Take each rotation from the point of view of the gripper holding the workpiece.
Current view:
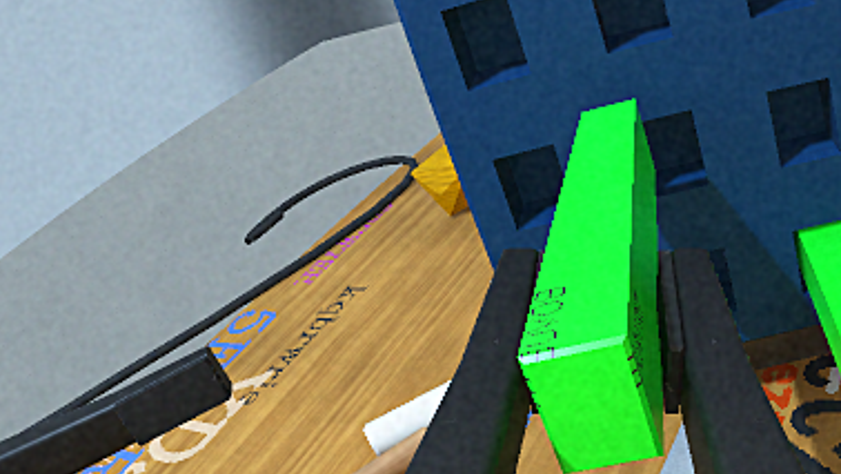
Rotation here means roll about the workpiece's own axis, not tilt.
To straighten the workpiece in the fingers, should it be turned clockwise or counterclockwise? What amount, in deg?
Clockwise, 16°
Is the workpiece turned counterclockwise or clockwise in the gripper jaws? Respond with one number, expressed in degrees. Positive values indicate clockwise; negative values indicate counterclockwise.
-16
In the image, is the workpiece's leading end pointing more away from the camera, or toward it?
Away
